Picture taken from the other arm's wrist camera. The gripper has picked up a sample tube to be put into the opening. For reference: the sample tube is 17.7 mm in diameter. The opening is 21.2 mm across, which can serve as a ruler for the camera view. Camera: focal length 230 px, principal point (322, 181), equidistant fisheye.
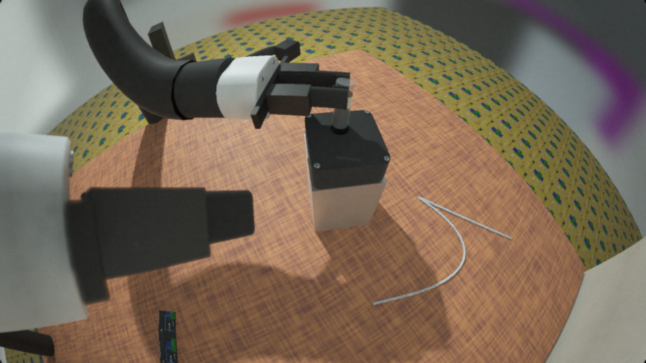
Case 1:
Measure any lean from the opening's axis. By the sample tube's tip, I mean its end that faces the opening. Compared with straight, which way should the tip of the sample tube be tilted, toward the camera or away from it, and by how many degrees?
Away from the camera, 3°

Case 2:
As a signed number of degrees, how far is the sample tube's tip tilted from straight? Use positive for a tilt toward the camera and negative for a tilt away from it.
+3°

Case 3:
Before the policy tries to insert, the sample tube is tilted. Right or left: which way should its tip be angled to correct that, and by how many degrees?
Right, 3 degrees

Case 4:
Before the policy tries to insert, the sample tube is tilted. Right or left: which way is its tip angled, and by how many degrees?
Left, 3 degrees

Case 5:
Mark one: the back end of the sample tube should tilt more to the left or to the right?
left

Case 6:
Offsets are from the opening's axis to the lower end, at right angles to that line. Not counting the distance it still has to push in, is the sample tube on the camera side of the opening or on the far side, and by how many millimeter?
On the far side, 4 mm.

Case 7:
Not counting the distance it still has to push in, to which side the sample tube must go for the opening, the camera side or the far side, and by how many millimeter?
To the camera side, 4 mm.

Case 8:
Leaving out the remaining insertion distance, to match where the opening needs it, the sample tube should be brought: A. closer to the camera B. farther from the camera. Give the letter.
A
